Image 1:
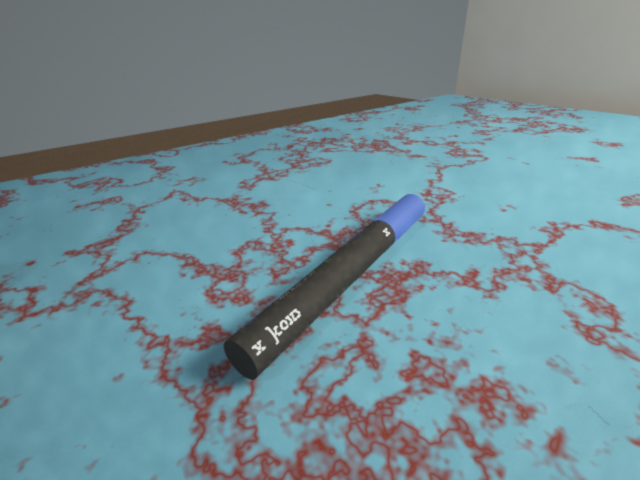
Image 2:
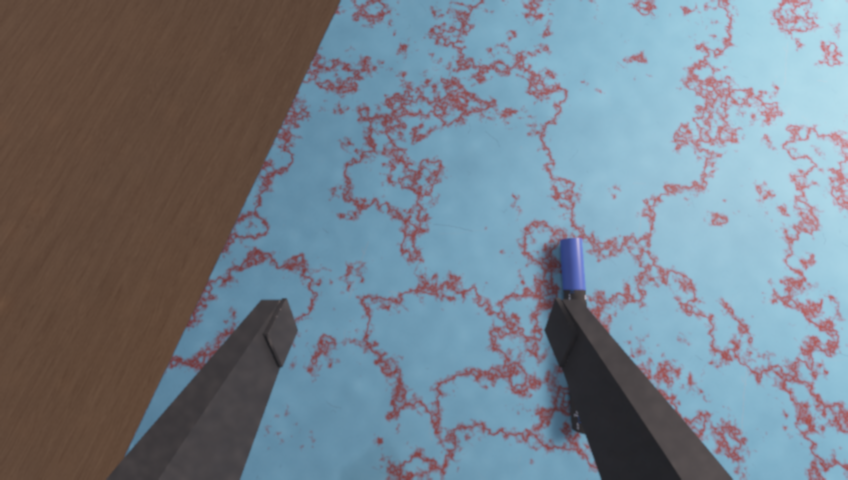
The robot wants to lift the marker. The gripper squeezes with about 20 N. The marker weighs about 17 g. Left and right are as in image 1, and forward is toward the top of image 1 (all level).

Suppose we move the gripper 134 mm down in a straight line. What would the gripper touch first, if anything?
The table
